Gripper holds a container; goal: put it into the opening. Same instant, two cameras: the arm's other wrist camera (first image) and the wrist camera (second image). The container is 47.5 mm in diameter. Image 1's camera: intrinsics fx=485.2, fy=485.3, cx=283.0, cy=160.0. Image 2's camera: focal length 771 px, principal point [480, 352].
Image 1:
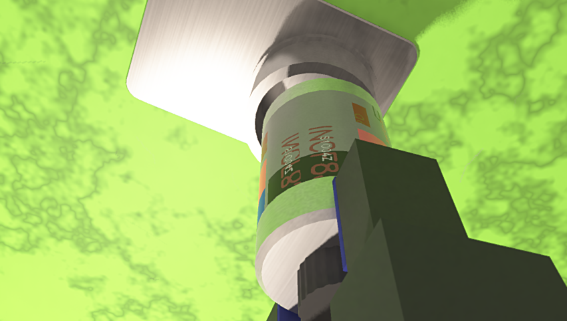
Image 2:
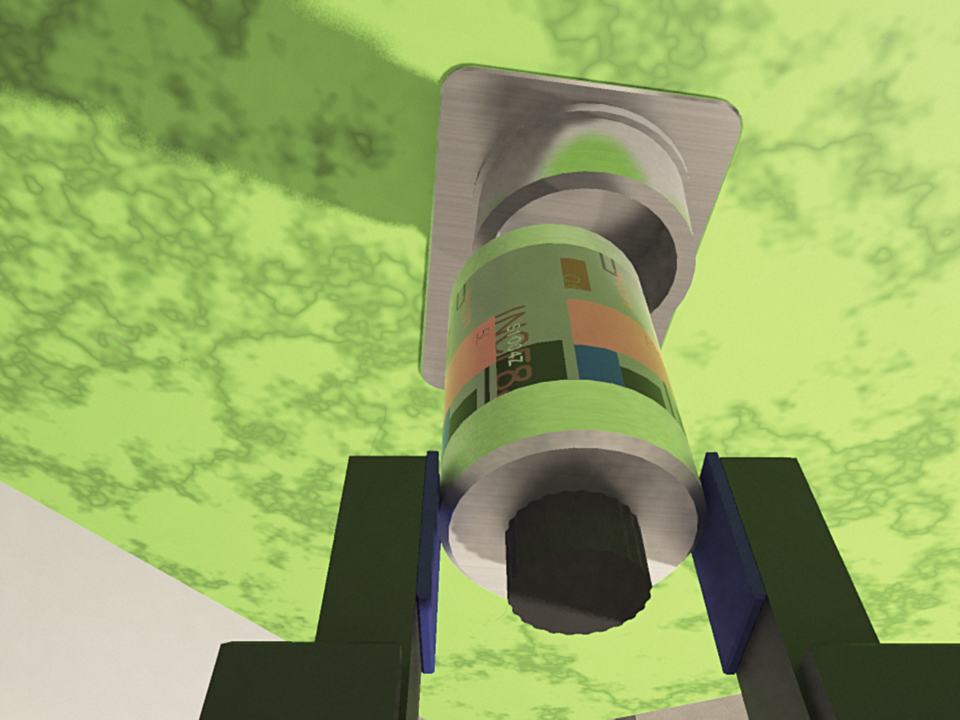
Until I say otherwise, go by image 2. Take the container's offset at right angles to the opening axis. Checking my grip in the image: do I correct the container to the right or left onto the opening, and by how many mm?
Right, 9 mm
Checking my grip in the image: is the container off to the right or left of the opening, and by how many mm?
Left, 9 mm
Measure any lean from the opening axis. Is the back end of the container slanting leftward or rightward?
It slants rightward.
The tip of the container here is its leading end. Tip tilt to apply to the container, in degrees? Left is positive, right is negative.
-5°
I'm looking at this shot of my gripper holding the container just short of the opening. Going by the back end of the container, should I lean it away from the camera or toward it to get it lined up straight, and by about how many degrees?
Away from the camera, 6°
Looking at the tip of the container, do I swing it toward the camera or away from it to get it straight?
Toward
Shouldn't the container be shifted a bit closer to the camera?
No
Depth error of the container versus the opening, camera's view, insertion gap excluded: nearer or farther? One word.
nearer
